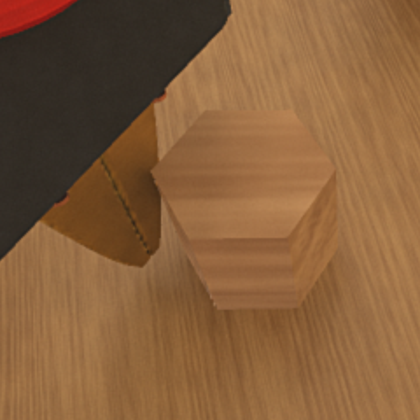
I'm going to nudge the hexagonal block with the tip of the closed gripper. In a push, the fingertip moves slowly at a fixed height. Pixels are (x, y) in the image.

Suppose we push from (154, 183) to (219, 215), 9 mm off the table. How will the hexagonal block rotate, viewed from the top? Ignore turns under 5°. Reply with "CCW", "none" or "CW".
none
